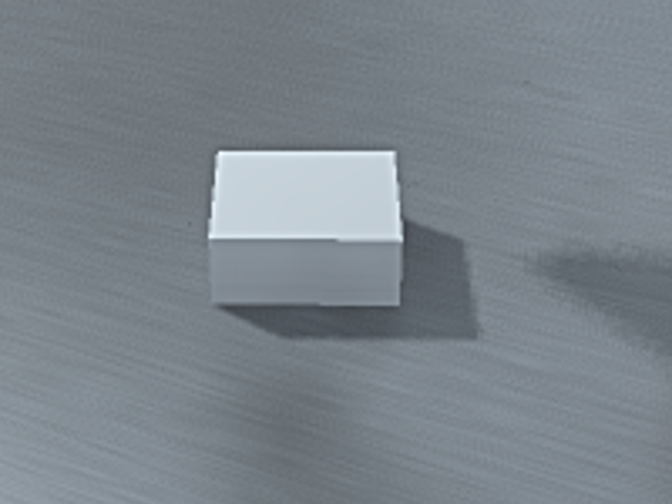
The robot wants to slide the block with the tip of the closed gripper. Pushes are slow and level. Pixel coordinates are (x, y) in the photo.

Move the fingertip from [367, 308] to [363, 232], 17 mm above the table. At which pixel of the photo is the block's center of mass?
[305, 225]

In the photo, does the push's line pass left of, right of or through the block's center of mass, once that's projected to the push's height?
Right of it

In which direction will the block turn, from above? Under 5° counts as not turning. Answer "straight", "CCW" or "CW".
CCW
